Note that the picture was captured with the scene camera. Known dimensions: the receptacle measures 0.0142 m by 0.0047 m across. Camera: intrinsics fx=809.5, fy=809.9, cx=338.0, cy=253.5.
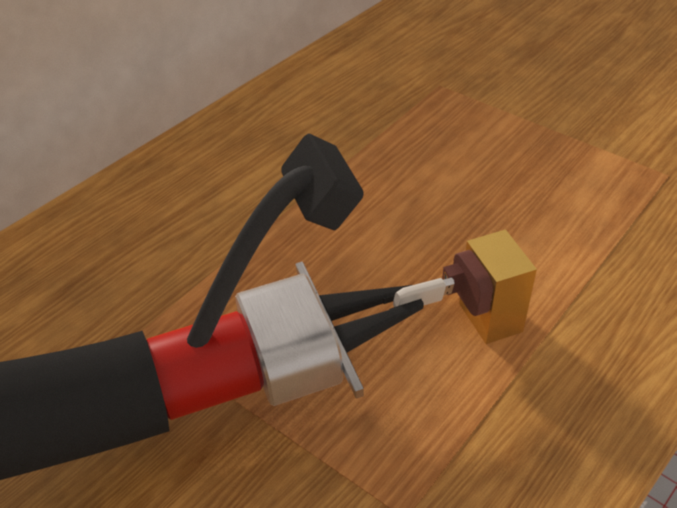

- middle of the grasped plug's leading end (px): [451, 286]
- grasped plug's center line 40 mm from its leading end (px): [404, 299]
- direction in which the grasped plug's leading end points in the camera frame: [0.89, -0.21, 0.41]
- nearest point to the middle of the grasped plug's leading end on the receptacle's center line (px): [442, 282]
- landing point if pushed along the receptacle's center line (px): [454, 285]

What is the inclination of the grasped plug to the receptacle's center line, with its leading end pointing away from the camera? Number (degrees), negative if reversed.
10.4

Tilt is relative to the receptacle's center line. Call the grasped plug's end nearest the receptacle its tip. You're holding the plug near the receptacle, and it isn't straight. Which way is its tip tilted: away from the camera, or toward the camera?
away

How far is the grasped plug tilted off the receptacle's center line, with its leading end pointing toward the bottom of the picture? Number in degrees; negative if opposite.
1.8

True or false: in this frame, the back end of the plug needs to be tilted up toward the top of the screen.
False

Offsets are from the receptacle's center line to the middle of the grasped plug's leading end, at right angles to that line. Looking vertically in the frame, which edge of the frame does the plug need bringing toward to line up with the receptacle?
The top edge

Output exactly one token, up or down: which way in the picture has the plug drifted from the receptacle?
down

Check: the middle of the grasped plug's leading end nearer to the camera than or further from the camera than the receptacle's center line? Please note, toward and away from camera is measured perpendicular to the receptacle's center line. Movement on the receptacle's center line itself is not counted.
nearer

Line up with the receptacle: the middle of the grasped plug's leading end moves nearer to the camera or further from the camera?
further
